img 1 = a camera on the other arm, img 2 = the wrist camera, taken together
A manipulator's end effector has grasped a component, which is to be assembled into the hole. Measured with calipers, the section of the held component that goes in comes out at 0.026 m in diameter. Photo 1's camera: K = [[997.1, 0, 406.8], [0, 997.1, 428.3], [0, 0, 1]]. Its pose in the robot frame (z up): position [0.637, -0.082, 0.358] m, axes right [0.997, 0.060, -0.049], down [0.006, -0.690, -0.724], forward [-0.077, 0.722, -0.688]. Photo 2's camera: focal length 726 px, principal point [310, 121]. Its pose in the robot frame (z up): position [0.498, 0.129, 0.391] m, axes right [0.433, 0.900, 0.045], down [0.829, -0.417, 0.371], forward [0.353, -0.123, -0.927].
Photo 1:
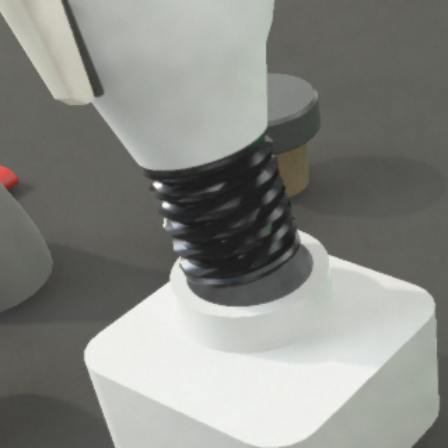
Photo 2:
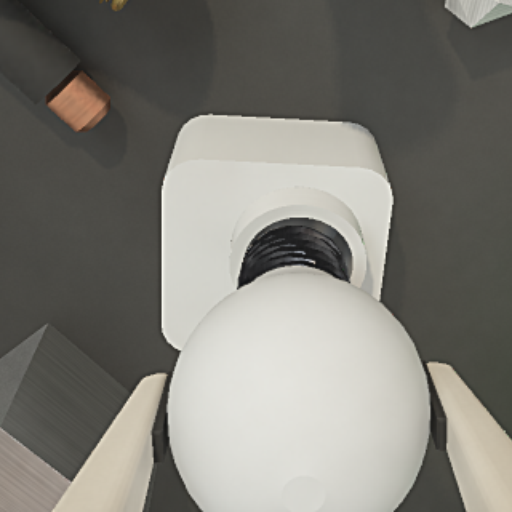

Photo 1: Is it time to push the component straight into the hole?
No. Swing the component's back end 8° right and 7° towards the camera, pivoting on its leading end. Move the component 0.9 mm right and 1.0 mm away from the camera. Then push it straight in.
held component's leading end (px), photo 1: [243, 257]
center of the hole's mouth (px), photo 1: [249, 268]
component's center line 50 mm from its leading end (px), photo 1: [156, 10]
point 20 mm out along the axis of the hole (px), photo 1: [233, 183]
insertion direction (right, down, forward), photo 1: [0.05, 0.72, 0.69]
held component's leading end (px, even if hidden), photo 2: [293, 273]
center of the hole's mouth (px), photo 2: [298, 265]
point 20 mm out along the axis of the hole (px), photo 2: [301, 316]
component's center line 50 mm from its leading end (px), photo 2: [298, 392]
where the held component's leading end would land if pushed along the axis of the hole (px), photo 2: [292, 265]
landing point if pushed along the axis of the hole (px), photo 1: [245, 271]
